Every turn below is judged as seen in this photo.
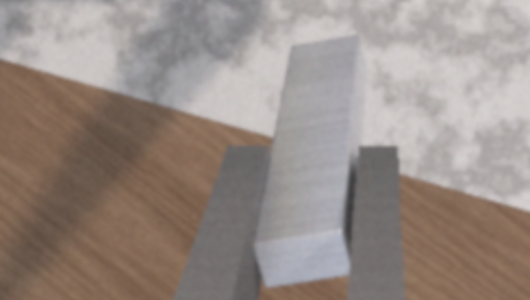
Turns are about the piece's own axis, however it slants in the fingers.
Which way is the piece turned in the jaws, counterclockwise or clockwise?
counterclockwise
